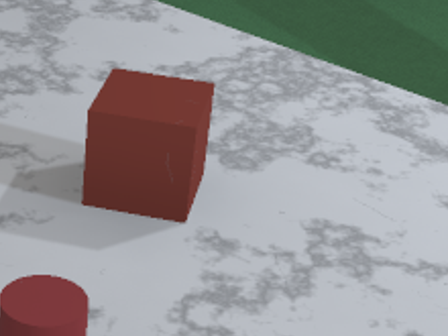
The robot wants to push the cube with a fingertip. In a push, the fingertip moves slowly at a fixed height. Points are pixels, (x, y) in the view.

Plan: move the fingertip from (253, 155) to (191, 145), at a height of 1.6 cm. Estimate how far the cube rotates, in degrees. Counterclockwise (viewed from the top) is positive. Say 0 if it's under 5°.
17
